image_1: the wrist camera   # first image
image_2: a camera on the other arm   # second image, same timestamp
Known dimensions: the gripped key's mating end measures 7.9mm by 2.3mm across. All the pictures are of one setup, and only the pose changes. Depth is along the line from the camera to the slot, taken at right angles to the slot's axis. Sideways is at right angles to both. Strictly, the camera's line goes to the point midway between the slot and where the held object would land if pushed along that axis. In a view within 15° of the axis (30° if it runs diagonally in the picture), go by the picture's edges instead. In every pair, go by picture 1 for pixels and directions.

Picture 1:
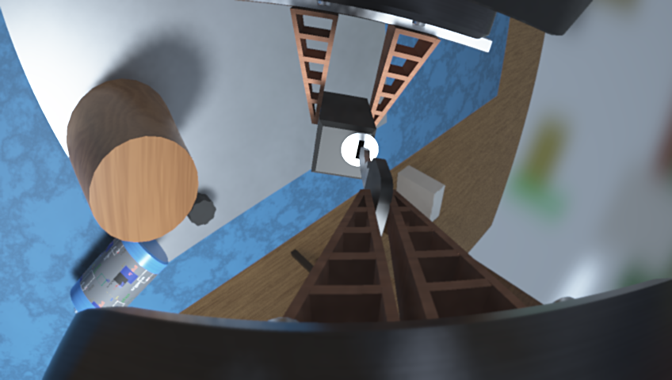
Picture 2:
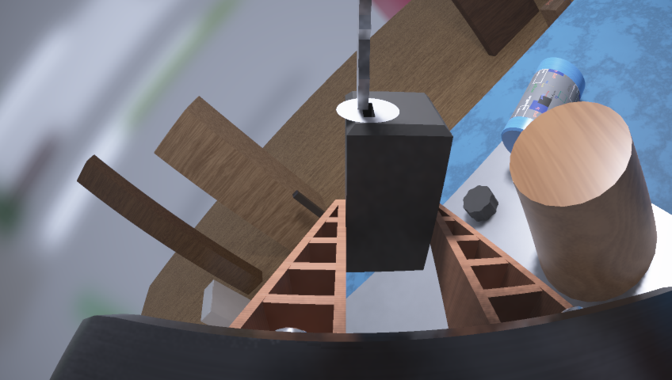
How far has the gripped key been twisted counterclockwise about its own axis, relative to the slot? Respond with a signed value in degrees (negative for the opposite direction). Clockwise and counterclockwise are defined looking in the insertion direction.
0.0
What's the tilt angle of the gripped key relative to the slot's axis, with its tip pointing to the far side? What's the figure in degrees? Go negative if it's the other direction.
2.6
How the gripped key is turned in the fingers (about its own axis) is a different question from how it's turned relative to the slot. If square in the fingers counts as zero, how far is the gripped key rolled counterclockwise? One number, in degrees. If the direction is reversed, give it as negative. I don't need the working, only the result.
-9.8
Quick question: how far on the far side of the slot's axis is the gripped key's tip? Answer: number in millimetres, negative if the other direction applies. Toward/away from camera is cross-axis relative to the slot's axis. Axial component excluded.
0.4
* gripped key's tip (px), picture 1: [363, 150]
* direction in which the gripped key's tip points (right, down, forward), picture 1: [-0.04, -0.48, 0.88]

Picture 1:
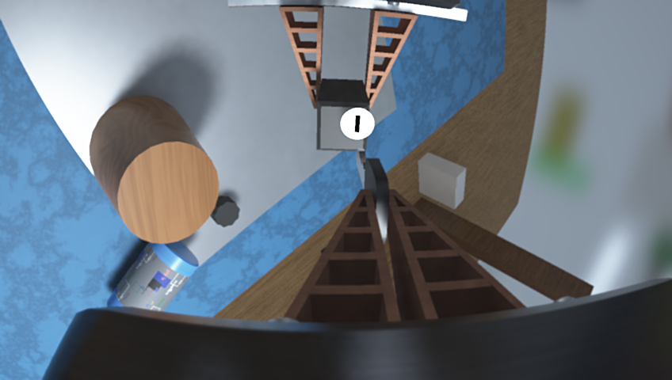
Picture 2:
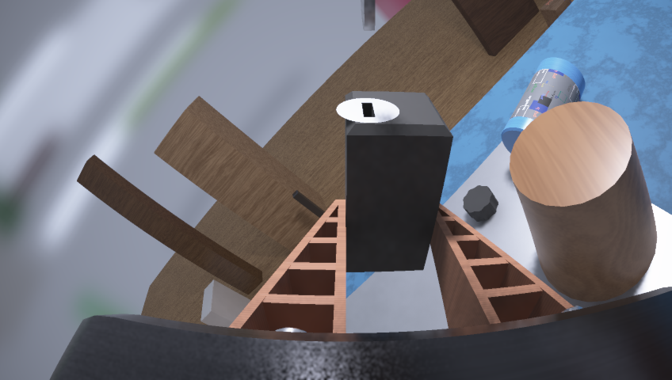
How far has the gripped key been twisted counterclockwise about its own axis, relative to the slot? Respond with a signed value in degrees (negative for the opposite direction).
2.1
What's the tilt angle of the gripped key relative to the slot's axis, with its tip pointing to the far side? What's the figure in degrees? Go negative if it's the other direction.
3.1
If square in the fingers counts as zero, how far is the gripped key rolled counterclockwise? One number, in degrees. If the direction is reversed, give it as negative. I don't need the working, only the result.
0.1
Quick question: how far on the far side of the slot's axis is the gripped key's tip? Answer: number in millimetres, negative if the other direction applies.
5.0
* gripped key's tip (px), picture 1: [358, 152]
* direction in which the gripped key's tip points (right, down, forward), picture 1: [-0.09, -0.47, 0.88]

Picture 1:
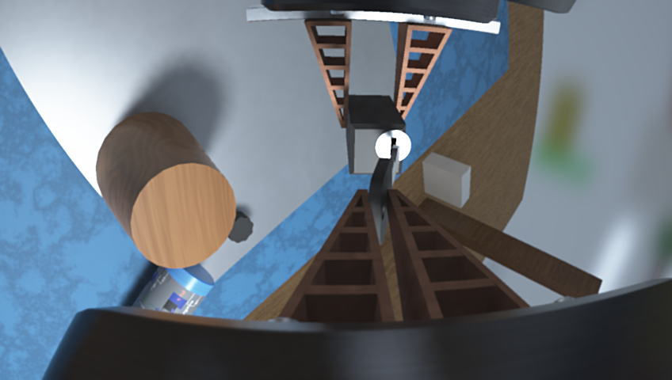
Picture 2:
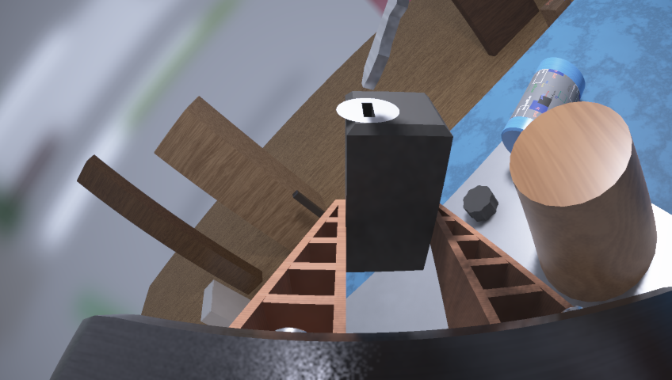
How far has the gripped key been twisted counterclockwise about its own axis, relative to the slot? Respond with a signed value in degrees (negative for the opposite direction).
3.7
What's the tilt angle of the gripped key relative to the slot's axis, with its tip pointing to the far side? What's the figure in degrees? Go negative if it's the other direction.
7.2
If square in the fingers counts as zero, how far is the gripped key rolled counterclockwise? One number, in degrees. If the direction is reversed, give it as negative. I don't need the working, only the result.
3.7
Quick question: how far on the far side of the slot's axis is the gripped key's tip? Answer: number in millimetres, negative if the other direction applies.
-1.6
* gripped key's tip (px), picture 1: [397, 148]
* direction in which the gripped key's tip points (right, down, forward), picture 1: [0.26, -0.50, 0.83]

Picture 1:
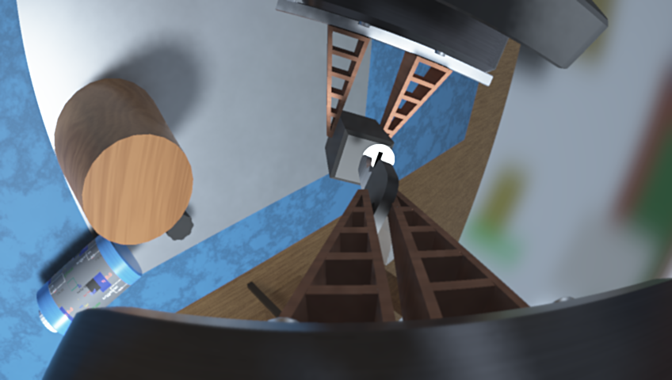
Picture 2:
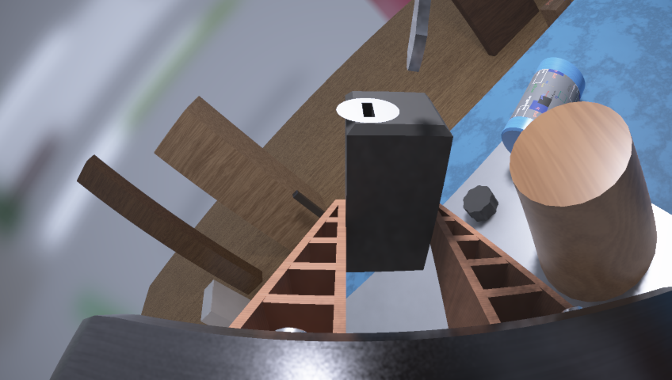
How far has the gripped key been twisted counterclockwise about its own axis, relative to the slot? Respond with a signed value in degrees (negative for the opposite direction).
-4.6
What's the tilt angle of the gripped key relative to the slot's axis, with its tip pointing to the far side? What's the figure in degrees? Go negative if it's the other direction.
3.2
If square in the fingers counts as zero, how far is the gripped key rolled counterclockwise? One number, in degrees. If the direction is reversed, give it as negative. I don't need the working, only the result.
-21.4
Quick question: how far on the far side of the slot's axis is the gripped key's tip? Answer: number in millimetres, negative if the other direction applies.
-7.6
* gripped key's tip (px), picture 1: [364, 158]
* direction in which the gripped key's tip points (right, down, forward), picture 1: [-0.03, -0.40, 0.92]
